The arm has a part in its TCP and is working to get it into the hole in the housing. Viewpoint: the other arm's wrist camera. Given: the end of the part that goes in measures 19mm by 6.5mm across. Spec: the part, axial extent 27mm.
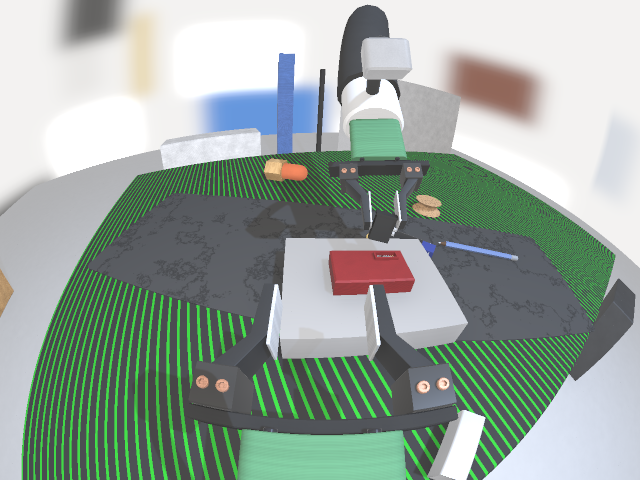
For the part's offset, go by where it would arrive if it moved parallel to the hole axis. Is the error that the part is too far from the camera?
Yes

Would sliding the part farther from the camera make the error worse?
Yes

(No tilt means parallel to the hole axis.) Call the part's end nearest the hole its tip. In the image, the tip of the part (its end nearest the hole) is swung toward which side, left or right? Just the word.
left

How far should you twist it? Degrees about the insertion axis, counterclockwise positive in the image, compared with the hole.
+9

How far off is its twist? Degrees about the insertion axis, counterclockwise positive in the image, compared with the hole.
-9

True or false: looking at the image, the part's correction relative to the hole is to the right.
True

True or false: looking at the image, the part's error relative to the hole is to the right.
False
